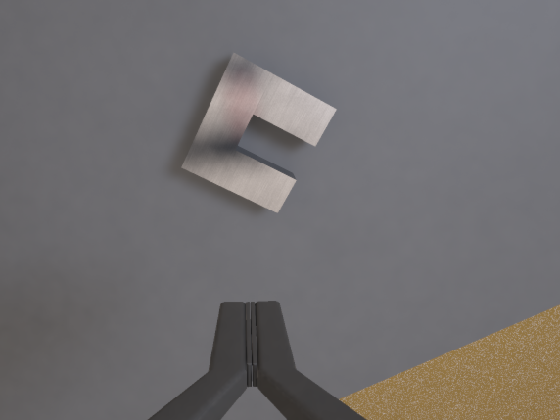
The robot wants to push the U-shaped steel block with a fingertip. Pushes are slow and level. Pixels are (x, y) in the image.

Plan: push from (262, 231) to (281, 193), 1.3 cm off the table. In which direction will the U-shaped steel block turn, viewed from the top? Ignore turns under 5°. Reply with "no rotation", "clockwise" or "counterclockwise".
counterclockwise
